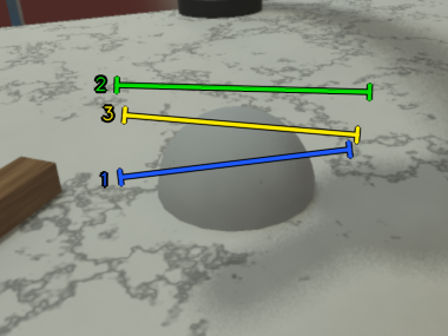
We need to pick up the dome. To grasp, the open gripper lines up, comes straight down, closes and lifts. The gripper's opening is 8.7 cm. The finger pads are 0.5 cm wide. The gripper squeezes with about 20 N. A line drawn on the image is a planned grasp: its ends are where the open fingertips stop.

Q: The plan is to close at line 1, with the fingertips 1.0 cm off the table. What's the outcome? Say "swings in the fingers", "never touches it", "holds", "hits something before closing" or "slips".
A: holds
